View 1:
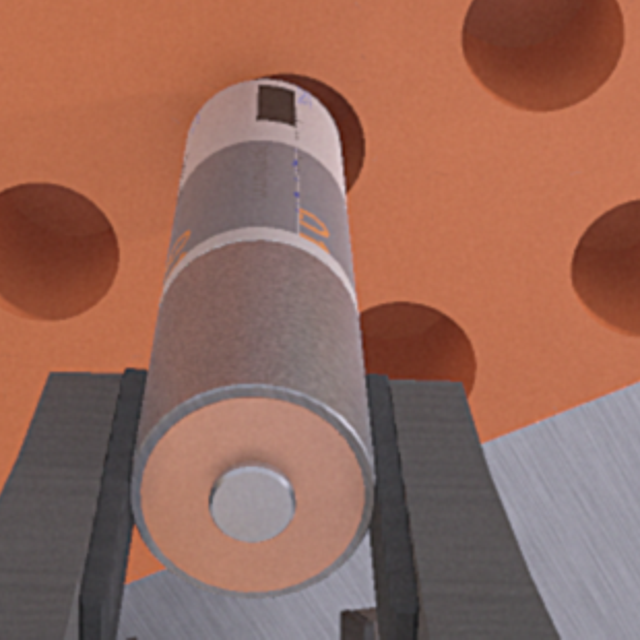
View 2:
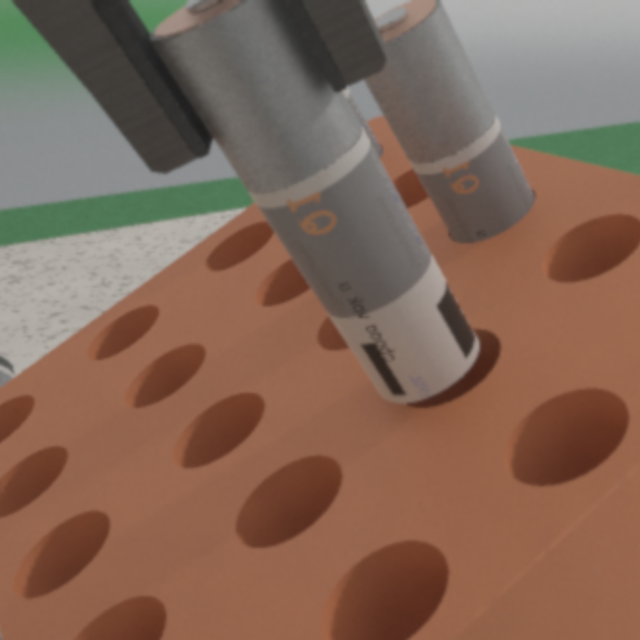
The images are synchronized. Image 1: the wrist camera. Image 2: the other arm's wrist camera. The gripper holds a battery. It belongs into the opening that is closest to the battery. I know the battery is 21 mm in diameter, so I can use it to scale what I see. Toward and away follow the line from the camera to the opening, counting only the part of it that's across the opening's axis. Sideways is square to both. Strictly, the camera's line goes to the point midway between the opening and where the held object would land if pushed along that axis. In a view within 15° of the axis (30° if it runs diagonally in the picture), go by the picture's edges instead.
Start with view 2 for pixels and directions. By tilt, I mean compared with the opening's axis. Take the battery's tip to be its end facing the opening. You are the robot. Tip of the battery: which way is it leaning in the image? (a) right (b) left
b

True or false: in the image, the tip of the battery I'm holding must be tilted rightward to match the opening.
True

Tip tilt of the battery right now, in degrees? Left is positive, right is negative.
+1.6°

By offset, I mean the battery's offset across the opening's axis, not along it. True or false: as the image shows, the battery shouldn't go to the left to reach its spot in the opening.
True

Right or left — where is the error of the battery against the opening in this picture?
Left

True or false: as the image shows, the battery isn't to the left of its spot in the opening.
False
